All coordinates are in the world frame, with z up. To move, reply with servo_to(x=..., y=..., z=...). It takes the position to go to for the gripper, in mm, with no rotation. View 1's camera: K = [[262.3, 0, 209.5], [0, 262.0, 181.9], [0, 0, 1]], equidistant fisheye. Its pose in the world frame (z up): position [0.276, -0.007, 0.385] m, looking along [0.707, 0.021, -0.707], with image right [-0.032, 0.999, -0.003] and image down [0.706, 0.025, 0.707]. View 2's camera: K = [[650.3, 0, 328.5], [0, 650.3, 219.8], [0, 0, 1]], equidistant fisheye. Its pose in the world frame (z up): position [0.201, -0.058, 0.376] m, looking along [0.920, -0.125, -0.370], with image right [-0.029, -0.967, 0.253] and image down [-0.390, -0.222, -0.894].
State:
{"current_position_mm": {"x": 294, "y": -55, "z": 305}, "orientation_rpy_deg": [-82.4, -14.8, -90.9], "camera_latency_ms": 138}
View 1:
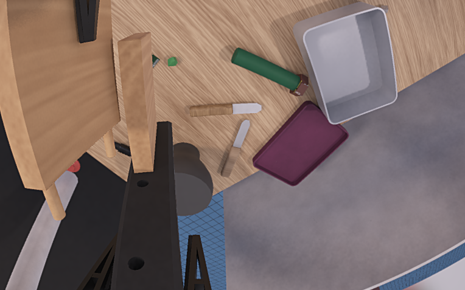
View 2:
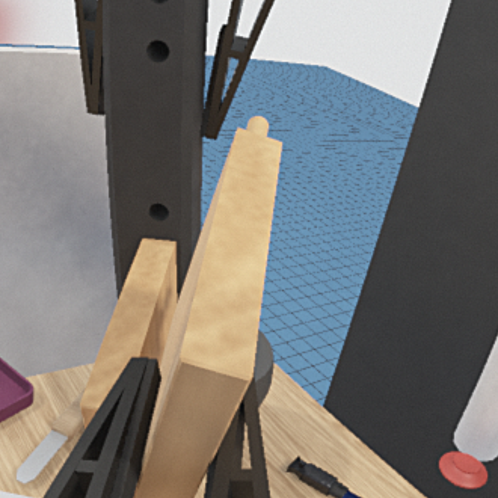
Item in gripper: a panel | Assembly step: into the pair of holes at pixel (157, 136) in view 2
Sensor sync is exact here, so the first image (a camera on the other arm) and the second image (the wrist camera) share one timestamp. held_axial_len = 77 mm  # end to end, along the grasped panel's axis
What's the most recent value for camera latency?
138 ms
